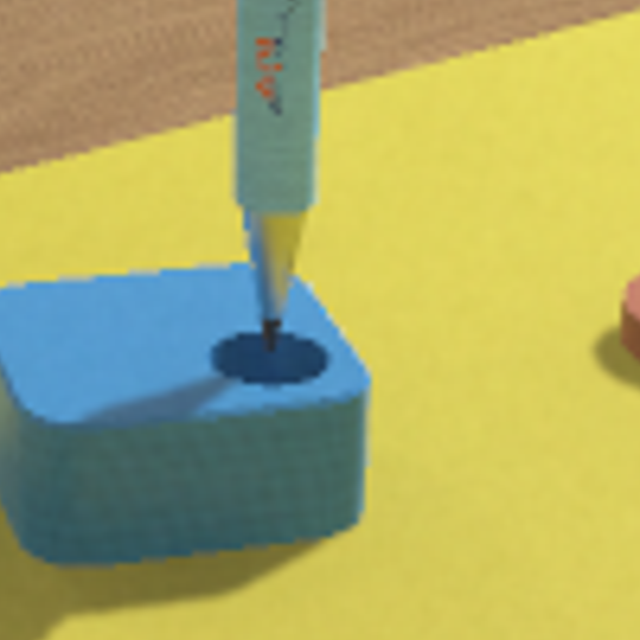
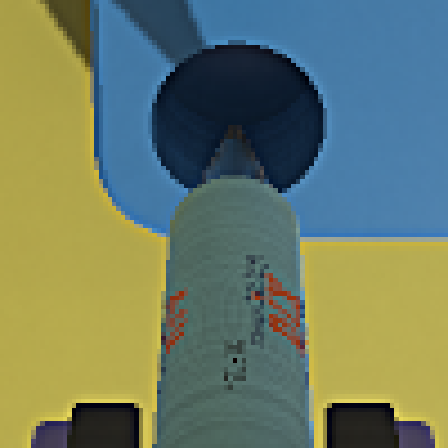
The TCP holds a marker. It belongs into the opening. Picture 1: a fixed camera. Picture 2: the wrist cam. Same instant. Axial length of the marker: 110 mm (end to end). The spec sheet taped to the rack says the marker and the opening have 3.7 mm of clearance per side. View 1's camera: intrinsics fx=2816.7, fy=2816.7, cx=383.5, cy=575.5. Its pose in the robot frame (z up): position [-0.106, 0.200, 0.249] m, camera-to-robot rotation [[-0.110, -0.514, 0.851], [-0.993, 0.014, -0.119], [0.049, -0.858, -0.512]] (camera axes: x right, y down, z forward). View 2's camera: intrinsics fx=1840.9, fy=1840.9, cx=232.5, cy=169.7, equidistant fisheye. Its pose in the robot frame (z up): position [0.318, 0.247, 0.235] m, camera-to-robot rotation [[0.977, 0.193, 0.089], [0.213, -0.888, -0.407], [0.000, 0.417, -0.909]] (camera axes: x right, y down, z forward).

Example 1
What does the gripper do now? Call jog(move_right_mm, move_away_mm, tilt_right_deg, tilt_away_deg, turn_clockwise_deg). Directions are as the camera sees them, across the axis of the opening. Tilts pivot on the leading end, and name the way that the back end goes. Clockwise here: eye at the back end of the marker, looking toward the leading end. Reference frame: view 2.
jog(0.4, 0.0, 0, 0, 0)
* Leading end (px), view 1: (270, 351)
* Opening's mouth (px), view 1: (269, 358)
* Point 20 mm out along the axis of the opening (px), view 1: (272, 253)
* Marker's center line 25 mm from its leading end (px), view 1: (274, 219)
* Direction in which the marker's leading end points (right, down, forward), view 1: [-0.05, 0.86, 0.51]
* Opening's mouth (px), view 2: (237, 125)
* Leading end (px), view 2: (234, 129)
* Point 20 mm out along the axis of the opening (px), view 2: (238, 195)
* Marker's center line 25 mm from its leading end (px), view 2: (234, 220)
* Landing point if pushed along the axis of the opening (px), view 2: (234, 124)
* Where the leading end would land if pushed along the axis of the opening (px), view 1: (270, 359)
